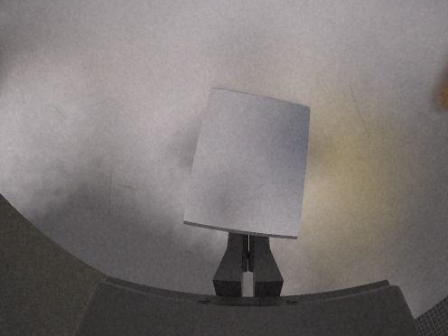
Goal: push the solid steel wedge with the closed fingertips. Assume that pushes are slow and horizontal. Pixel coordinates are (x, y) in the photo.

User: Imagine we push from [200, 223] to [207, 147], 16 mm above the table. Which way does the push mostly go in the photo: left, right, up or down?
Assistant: up

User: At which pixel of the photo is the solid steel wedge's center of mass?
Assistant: [248, 166]

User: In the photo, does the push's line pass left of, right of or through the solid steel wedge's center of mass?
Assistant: Left of it

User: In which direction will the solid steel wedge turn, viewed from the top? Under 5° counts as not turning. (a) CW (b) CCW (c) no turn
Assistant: a
